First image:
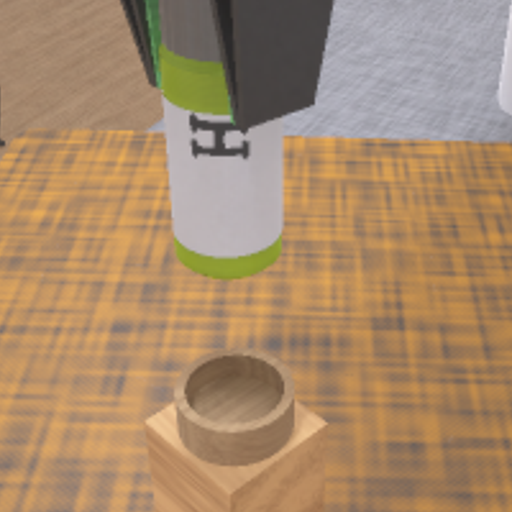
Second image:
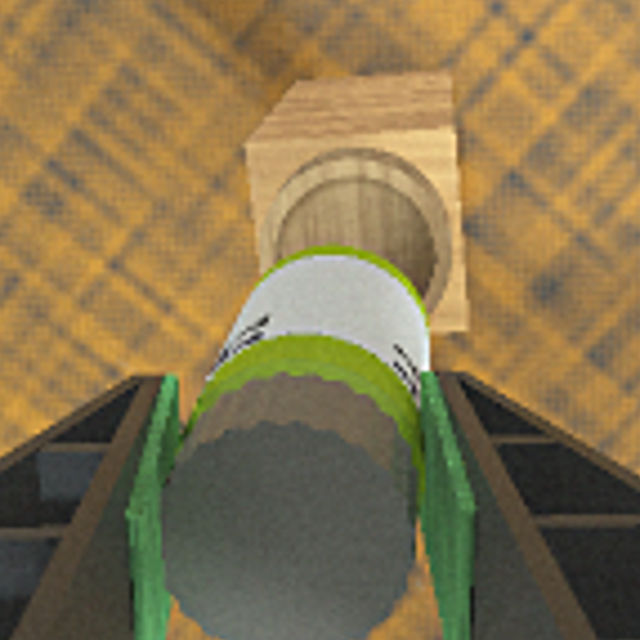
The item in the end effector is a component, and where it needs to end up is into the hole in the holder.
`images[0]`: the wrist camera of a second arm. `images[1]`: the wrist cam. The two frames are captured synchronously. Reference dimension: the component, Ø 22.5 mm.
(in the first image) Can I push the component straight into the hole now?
Yes. It's lined up and straight, so slide it straight in.
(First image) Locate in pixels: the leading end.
[229, 253]
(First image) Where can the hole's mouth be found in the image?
[234, 388]
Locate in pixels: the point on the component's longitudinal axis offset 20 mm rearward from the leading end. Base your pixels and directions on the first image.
[226, 171]
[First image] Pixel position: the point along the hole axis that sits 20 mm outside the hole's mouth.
[232, 323]
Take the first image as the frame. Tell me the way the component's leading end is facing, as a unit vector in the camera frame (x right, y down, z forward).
[-0.04, 0.79, 0.61]
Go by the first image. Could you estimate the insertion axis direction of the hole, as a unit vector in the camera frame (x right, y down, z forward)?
[-0.03, 0.79, 0.61]
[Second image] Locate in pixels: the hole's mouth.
[355, 257]
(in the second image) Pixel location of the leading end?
[336, 332]
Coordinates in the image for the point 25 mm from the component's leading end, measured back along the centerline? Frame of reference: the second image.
[319, 401]
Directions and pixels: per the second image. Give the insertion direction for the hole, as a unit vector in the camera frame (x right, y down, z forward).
[0.00, -0.37, 0.93]
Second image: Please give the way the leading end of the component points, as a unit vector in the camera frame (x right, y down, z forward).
[0.01, -0.37, 0.93]
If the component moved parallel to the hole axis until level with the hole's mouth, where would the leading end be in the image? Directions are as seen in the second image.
[355, 256]
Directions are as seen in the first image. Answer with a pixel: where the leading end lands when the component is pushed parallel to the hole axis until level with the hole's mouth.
[234, 388]
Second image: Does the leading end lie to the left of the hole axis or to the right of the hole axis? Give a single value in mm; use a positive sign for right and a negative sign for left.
0.0
